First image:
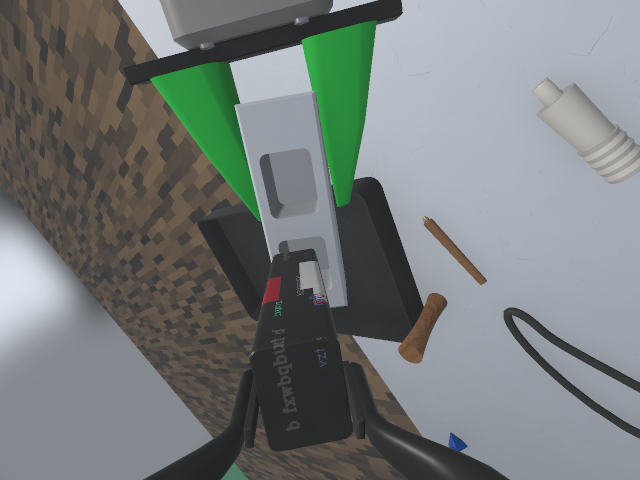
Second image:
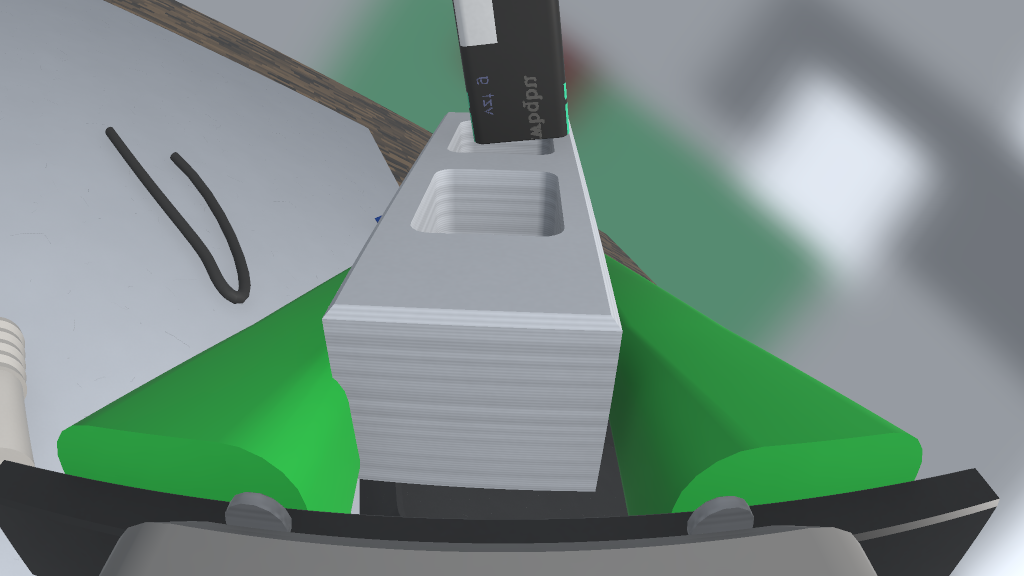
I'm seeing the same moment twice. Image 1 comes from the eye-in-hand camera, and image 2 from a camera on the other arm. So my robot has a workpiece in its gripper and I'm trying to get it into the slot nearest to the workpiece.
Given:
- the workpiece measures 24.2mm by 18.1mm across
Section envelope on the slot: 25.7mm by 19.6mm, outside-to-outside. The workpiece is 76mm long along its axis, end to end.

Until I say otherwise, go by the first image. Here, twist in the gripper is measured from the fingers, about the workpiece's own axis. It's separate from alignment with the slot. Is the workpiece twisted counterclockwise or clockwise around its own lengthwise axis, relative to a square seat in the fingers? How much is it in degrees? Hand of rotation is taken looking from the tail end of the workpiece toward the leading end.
Counterclockwise, 7.2 deg

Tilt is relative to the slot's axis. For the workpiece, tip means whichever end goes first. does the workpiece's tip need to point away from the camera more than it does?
no

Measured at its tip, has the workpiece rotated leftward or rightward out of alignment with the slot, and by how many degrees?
Leftward, 4.3°

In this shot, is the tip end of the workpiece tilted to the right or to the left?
It's tilted to the left.

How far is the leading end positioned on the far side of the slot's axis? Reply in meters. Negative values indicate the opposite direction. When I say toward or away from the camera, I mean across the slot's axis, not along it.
0.005

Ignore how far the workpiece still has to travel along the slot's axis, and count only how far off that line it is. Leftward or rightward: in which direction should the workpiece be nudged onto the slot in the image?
Rightward

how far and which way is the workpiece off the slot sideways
2 mm left
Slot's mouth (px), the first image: (305, 266)
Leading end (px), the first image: (298, 278)
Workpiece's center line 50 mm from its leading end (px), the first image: (300, 335)
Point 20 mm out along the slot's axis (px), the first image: (302, 290)
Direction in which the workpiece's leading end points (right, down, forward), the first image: [-0.07, -0.20, 0.98]
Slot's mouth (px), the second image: (503, 135)
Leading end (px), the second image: (522, 117)
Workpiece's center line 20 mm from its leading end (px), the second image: (511, 22)
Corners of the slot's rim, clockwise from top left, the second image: (461, 120), (550, 122), (555, 155), (445, 152)
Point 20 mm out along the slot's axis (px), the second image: (505, 35)
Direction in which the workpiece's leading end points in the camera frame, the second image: [0.11, 0.78, 0.61]
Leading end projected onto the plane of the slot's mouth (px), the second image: (522, 131)
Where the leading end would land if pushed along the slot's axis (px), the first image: (298, 275)

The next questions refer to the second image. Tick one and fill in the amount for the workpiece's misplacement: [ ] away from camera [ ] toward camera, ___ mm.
Away from camera, 4 mm

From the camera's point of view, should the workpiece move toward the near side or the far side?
Toward the near side.
